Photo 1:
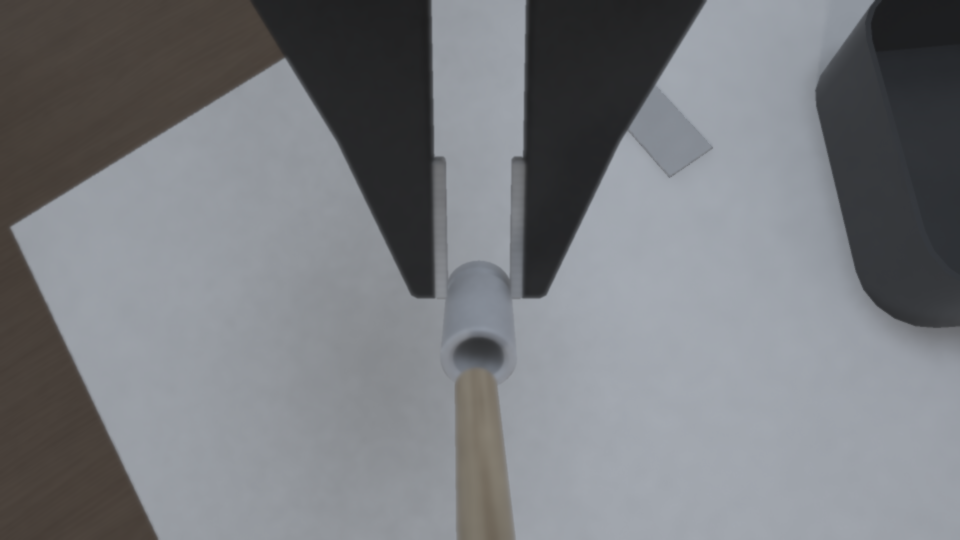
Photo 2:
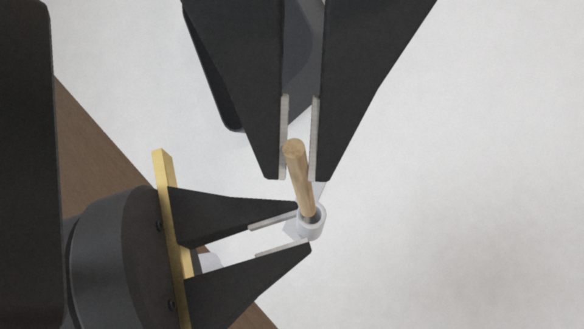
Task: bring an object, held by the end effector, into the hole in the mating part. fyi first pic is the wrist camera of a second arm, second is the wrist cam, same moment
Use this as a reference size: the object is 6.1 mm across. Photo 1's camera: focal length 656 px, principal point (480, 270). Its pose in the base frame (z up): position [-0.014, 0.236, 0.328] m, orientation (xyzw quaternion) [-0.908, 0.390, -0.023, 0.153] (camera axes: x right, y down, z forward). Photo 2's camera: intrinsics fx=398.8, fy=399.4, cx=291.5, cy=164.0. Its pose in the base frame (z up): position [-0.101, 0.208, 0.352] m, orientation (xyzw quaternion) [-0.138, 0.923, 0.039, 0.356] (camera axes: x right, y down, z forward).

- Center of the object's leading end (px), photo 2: (308, 209)
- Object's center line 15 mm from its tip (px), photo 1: (480, 452)
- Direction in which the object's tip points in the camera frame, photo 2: [0.11, 0.41, 0.91]
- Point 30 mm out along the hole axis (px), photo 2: (316, 188)
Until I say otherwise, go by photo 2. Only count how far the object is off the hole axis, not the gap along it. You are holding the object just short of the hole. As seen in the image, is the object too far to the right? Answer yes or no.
No
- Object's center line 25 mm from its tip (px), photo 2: (302, 186)
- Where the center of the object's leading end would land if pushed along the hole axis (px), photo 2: (307, 216)
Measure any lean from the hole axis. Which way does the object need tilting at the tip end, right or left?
Left
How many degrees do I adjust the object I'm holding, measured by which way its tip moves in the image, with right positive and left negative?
-7°
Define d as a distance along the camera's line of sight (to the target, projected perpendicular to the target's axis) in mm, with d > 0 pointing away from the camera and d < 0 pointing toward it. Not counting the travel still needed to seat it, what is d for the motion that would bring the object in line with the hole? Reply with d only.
1.2
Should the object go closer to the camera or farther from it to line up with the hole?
Farther
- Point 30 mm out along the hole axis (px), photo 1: (478, 513)
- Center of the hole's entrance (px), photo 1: (478, 360)
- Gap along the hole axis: 8.8 mm
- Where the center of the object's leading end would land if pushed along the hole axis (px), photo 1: (476, 350)
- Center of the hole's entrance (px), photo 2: (311, 214)
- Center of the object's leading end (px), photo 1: (476, 386)
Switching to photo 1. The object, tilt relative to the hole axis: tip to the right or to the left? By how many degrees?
2 deg left
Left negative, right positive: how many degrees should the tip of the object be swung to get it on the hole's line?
2°
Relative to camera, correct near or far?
Far
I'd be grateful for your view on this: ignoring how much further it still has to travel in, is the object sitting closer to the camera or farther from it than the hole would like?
closer
